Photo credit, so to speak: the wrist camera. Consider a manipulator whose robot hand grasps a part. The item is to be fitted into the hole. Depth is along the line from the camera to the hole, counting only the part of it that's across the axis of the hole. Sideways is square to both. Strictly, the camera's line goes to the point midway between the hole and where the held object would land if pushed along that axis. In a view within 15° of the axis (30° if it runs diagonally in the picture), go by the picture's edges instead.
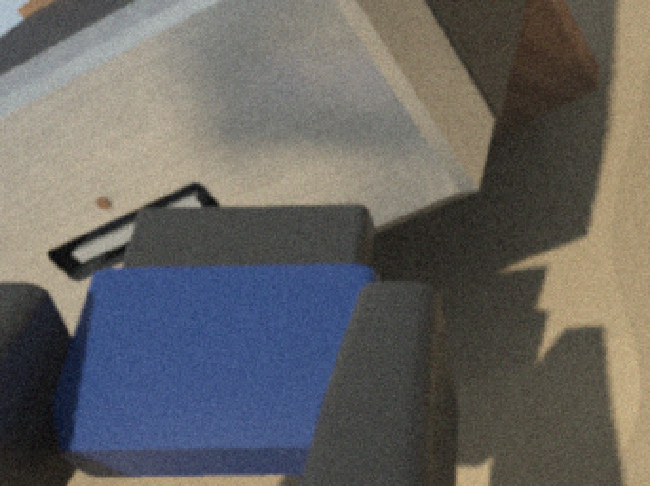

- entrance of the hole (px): [134, 234]
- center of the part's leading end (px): [258, 218]
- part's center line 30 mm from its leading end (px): [212, 426]
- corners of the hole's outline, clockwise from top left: [42, 252], [199, 179], [229, 214], [74, 284]
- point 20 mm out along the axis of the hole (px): [73, 318]
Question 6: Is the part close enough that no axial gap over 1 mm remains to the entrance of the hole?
no
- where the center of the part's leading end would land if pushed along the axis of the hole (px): [284, 172]
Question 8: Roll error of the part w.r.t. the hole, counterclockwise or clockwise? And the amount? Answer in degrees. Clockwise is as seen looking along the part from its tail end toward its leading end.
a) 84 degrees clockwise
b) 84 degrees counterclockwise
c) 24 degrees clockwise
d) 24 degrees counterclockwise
c
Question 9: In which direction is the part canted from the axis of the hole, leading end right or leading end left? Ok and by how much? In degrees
left, 13 degrees
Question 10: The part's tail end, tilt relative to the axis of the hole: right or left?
right
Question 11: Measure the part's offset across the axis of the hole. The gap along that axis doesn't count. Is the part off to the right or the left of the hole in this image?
The right
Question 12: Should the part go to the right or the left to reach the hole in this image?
The left
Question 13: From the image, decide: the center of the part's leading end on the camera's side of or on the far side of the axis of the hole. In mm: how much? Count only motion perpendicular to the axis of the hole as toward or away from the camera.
camera's side, 23.9 mm
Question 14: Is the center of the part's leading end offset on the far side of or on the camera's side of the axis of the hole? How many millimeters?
camera's side, 23.9 mm
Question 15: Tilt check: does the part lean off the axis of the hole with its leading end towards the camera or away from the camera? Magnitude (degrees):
towards, 14 degrees
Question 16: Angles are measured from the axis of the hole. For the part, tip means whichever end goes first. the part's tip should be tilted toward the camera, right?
no
